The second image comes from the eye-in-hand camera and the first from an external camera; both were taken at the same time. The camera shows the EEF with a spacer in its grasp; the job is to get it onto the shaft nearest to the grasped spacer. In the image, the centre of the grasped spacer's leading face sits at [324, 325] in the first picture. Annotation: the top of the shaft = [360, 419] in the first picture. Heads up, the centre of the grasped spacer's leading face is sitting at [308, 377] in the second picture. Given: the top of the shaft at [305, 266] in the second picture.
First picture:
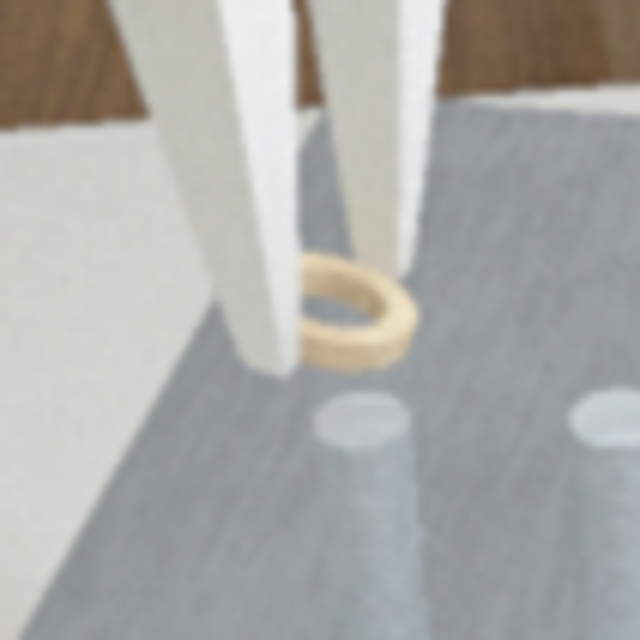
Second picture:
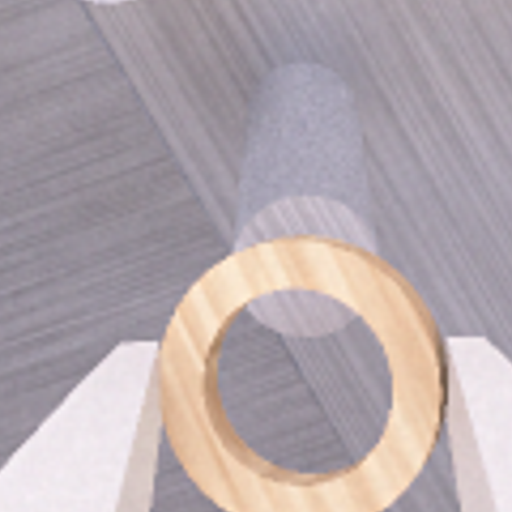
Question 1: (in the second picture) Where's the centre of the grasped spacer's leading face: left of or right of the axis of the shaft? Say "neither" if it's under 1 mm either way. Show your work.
Leading end at [308, 377], shaft at [305, 266]
Gap along the axis ≈ 15.8 mm
Pushed straight on, it lands at [307, 316]
Its miss has a component of 0.7 px right
Scale that way ≈ 10.09 px/mm
Offset = 0.7 / 10.09 = 0.1 mm
So: neither
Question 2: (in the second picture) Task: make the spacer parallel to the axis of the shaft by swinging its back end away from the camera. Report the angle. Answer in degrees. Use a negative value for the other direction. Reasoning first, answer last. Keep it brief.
Leading end at [308, 377]
10 mm back along its center line: [282, 398]
If it were straight, that would be at [309, 422]
The difference has a component of 22.7 px closer to the camera
At about 11.09 px/mm, that's 22.7 / 11.09 = 2.0 mm
Its back end leans asin(2.0 / 10) = 12° that way, so its leading end points farther from the camera
So: 12
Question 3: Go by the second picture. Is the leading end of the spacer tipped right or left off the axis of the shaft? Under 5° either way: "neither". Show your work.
Leading end at [308, 377]
10 mm back along its center line: [282, 398]
If it were straight, that would be at [309, 422]
The difference has a component of 26.6 px left
At about 11.68 px/mm, that's 26.6 / 11.68 = 2.3 mm
Its back end leans asin(2.3 / 10) = 13° that way, so its leading end points right
So: right
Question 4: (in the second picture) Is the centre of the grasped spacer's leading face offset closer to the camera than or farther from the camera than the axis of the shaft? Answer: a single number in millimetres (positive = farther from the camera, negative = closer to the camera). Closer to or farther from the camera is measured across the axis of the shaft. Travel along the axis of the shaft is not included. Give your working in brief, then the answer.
The second picture: leading end at [308, 377], shaft at [305, 266]
The first picture: leading end at [324, 325], shaft at [360, 419]
Let g be the gap along the axis, d the offset away from the second picture's camera, and s the offset to the right in the second picture
s ≈ 0.1 mm
In the second picture it looks 9.9 mm out along the axis: 0.32 g + 0.95 d = 9.9
In the first picture it looks 14.6 mm out along the axis: 0.81 g + 0.36 d - 0.46 s = 14.6
Solving: g = 15.8 mm, d = 5.1 mm
So: 5.1
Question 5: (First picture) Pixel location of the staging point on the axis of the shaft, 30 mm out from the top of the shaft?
[345, 253]
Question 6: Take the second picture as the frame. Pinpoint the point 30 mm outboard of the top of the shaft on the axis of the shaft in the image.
[308, 384]
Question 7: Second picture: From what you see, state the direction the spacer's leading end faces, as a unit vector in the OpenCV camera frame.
[0.22, 0.05, 0.97]
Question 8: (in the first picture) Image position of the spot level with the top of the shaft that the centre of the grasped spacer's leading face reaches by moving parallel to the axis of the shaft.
[332, 410]
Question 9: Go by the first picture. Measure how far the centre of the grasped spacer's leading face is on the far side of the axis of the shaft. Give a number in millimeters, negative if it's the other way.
3.1
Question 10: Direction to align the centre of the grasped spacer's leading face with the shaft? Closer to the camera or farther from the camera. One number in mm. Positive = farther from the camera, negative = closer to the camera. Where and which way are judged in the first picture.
-3.1
